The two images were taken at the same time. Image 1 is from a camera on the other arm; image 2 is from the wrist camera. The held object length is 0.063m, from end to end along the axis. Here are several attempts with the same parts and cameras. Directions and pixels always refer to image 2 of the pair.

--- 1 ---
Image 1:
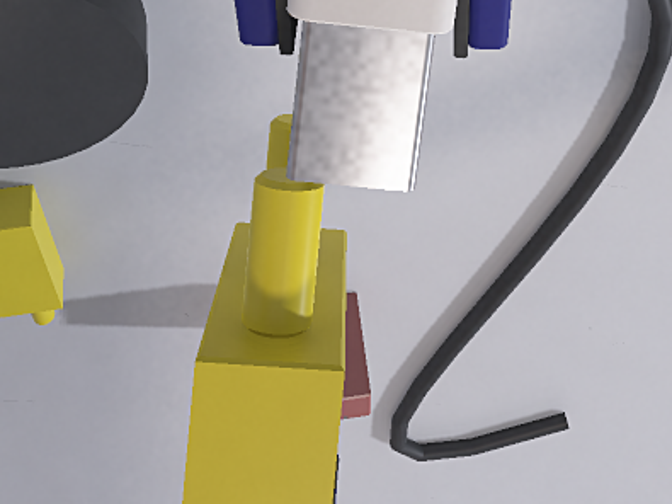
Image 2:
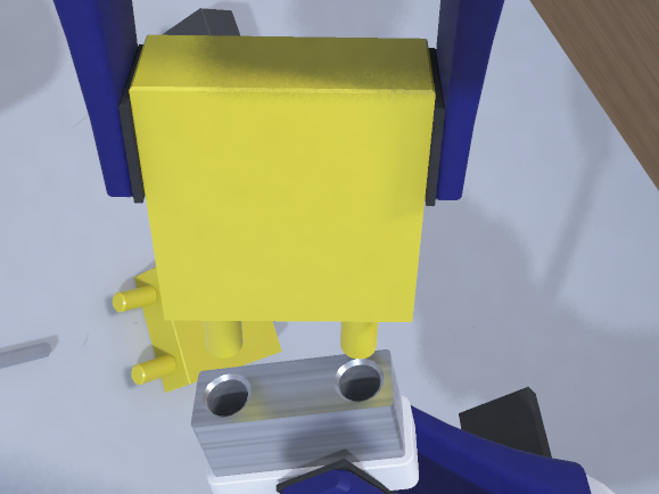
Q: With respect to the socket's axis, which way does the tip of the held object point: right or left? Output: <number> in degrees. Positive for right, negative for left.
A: -10
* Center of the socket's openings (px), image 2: (292, 387)

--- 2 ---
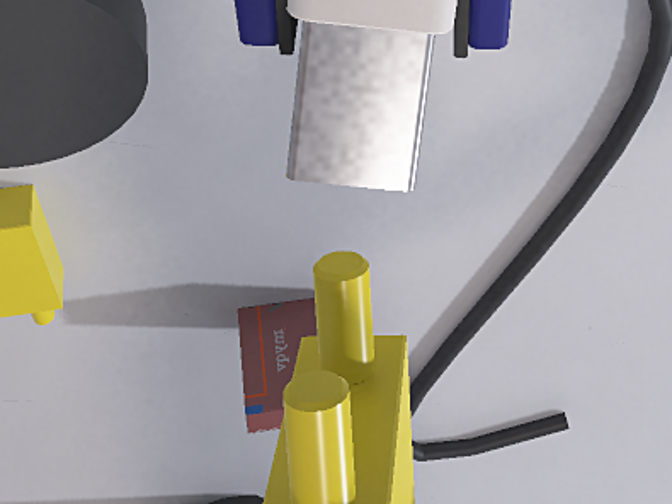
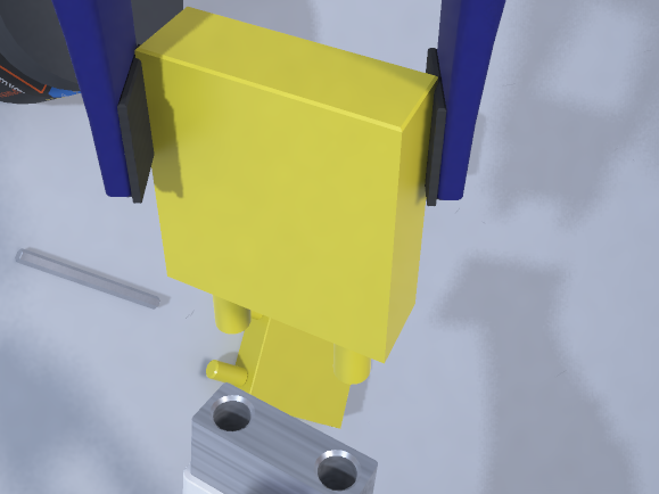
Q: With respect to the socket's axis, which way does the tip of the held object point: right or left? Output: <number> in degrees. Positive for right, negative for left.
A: +4
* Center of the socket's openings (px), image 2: (283, 440)

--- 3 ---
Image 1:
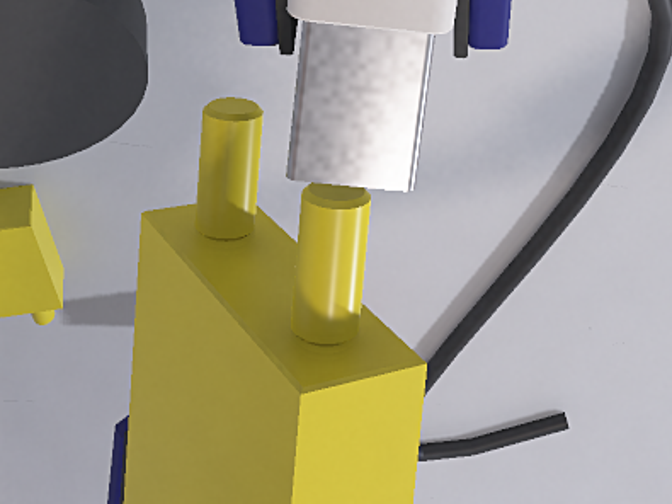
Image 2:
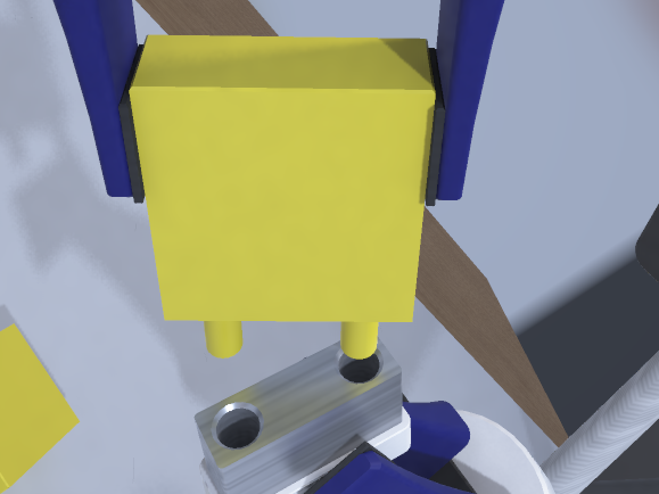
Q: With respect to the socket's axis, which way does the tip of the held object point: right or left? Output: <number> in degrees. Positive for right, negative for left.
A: -4
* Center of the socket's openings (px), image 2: (299, 392)
